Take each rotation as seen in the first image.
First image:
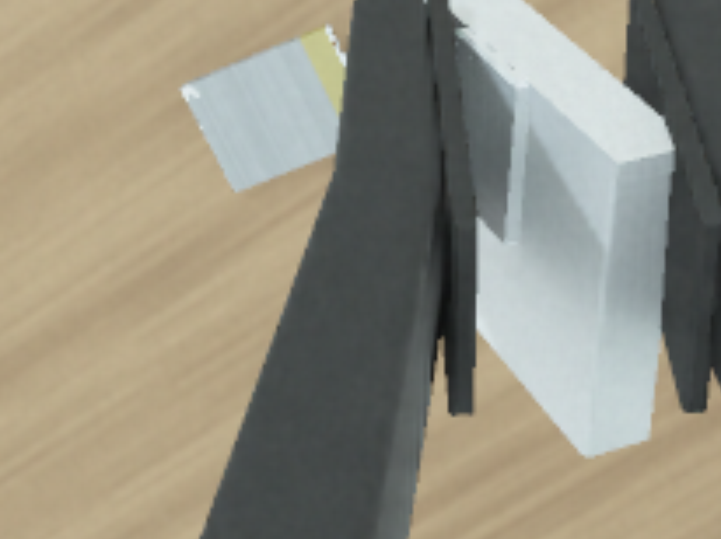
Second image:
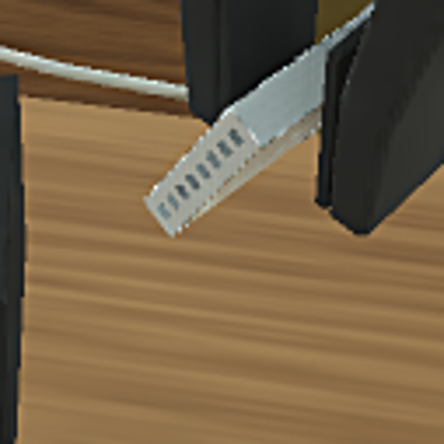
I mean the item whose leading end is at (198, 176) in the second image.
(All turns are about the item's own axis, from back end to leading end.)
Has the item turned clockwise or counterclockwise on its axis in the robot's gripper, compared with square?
Counterclockwise
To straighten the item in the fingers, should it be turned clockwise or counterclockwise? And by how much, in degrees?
Clockwise, 24.1°
